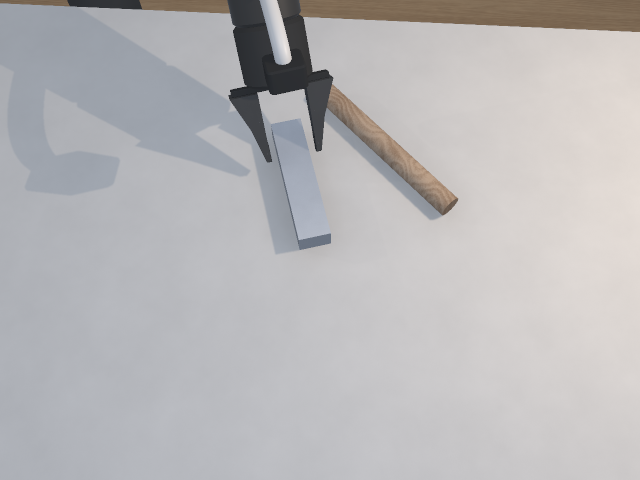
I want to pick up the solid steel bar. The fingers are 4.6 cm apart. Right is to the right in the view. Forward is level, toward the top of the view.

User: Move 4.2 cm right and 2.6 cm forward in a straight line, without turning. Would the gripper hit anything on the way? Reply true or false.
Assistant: true
